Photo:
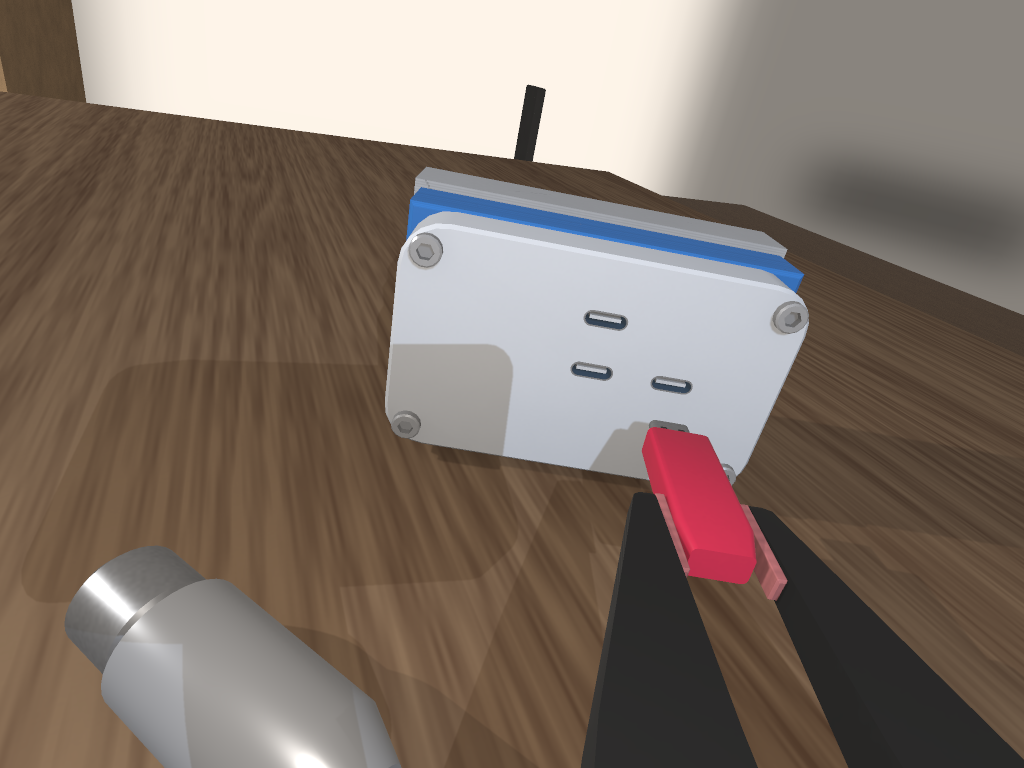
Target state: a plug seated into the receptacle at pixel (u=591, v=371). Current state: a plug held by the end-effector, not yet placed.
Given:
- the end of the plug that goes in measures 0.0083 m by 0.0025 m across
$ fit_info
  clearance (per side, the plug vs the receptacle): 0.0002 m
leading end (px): [668, 426]
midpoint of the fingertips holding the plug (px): [697, 507]
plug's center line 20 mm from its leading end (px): [688, 481]
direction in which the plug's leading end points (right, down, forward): [0.05, -0.43, 0.90]
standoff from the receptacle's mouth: 8 mm
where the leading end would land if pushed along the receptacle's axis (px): [660, 407]
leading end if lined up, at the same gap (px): [595, 389]
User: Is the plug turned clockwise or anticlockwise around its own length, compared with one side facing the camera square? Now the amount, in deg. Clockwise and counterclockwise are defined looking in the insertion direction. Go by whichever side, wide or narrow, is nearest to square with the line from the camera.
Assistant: 33 degrees clockwise
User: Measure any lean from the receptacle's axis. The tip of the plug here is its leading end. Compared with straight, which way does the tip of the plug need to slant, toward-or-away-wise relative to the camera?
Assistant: Toward the camera
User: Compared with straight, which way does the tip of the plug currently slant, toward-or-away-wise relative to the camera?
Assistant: Away from the camera
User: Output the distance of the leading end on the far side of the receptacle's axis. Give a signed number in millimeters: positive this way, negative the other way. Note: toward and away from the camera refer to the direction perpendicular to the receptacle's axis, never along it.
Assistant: 14
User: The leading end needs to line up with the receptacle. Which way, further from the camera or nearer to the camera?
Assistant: nearer
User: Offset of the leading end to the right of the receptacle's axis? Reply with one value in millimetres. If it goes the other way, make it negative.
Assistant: 12
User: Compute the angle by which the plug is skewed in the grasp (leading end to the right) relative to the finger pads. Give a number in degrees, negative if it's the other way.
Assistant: 4
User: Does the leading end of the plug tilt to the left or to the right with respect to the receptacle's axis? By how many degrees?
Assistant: 1 degree right
